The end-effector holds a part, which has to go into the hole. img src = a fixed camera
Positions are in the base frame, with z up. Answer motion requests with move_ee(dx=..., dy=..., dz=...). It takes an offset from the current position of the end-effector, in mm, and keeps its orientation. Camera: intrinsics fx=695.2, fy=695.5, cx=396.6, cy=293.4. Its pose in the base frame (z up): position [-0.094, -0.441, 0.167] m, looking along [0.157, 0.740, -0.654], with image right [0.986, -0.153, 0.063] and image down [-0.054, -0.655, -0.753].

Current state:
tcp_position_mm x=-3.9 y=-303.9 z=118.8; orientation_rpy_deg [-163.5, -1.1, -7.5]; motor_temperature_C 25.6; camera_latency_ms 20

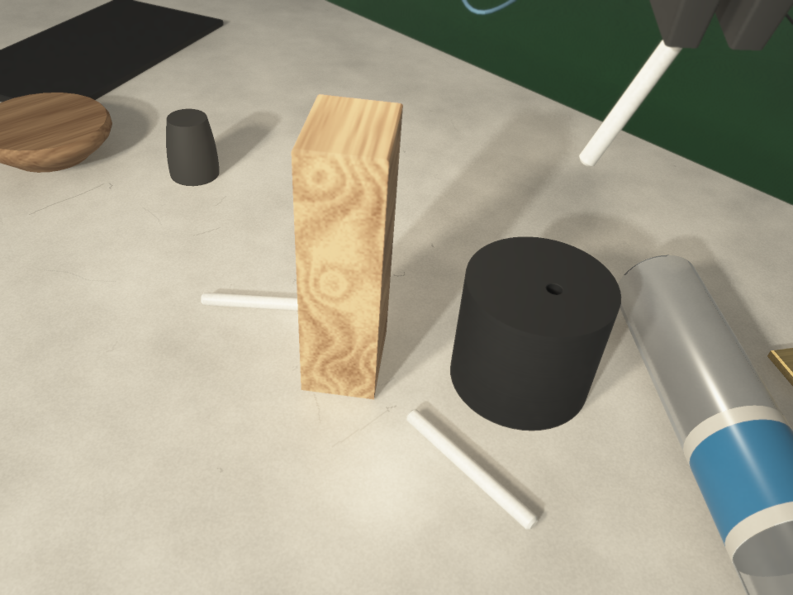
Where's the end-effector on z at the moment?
118.8
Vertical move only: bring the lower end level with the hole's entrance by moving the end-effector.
move_ee(dx=0.0, dy=0.0, dz=-41.9)
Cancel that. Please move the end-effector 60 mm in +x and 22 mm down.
move_ee(dx=60.0, dy=0.0, dz=-22.0)
